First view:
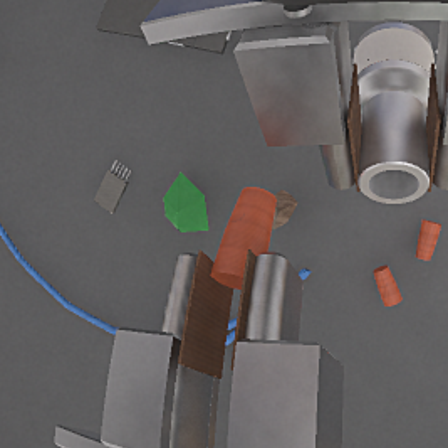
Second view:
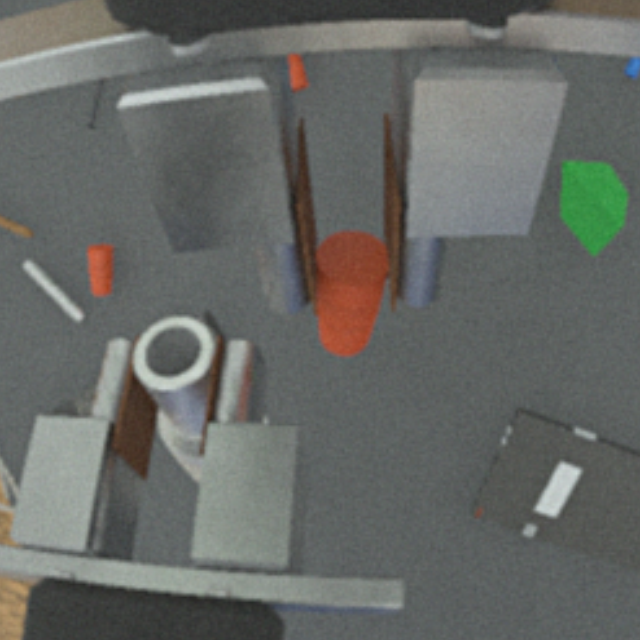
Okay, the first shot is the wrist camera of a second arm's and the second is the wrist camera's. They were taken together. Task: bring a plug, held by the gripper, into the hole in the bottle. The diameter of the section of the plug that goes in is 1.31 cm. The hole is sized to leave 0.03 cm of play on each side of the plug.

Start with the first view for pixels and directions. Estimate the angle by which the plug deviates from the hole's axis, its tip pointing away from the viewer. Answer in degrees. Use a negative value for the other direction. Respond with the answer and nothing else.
-3
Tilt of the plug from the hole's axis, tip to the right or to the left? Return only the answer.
Right
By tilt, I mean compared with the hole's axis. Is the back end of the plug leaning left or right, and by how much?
Left, 6°
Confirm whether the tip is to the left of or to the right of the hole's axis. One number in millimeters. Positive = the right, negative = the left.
-37
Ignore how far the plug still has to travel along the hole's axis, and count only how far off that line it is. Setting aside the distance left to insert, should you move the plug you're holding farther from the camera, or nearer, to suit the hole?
Nearer
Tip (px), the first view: (258, 196)
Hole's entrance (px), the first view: (393, 185)
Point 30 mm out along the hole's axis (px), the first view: (394, 291)
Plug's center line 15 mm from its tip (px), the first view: (245, 244)
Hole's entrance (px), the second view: (172, 351)
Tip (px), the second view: (344, 335)
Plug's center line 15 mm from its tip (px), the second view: (349, 293)
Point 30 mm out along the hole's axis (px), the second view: (129, 270)
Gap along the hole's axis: 1 mm
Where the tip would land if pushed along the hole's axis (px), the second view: (344, 337)
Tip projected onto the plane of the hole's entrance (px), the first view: (259, 194)
